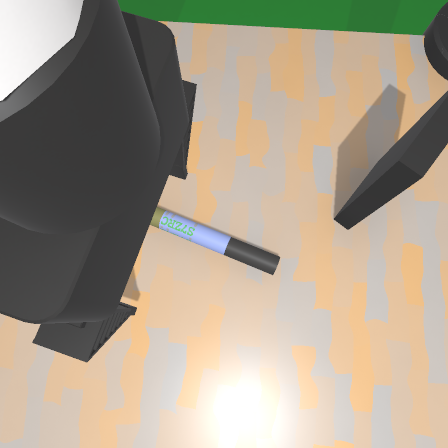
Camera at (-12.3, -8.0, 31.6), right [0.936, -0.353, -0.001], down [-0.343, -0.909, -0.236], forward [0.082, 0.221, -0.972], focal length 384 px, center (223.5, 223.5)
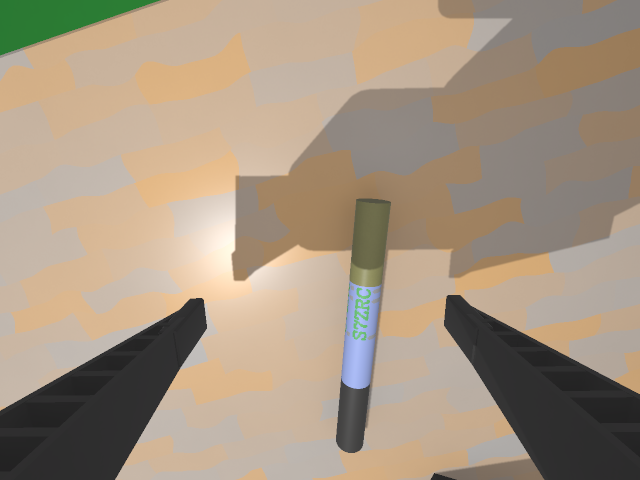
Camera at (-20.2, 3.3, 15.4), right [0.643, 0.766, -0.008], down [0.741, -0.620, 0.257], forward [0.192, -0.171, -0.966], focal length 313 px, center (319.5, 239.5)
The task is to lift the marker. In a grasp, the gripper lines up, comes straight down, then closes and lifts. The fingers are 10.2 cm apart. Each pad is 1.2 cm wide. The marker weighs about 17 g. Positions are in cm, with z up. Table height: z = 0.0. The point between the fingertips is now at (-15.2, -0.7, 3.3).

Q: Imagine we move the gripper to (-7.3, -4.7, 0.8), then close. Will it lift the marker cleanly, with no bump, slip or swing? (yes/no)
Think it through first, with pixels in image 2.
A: Open fingertips: (271, 429) and (448, 427)
Their height above the table: 0.8 cm
Way in: clear.
The fingers overlap it by 0.8 cm from their tips.
Width at the pads: 1.5 cm
Once gripped, the pads press on it about 5° from head-on.
Weight: about 17 g
Center of mass: (360, 333), 6.2 cm horizontally from the middle of where it's gripped
The pads can hold that.
Answer: yes

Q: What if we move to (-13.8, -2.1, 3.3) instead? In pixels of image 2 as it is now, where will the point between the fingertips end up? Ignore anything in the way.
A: (322, 352)
